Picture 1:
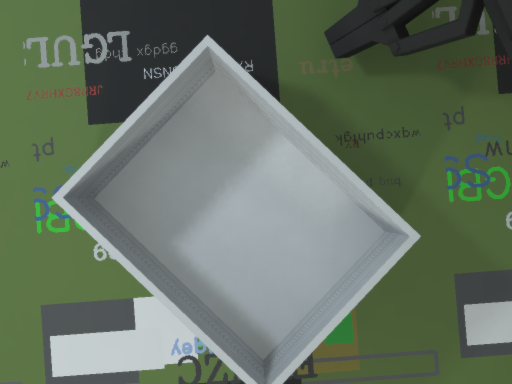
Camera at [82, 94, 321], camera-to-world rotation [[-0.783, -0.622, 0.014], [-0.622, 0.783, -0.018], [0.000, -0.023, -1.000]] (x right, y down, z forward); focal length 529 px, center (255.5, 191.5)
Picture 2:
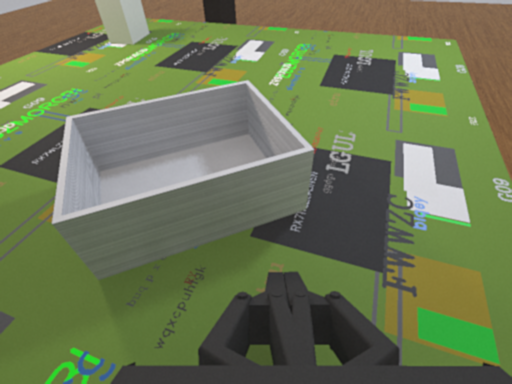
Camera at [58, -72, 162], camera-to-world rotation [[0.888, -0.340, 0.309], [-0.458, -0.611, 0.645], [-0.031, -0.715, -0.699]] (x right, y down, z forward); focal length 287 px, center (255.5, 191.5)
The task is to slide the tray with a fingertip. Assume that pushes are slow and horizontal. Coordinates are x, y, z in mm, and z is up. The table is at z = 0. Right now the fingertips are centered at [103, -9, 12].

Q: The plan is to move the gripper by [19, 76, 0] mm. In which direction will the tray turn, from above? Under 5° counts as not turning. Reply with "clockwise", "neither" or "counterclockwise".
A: counterclockwise

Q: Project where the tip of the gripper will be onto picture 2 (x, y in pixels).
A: [252, 192]

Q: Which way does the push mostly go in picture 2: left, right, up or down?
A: up

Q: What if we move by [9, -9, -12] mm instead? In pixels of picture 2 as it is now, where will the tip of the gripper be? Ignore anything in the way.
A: [304, 303]
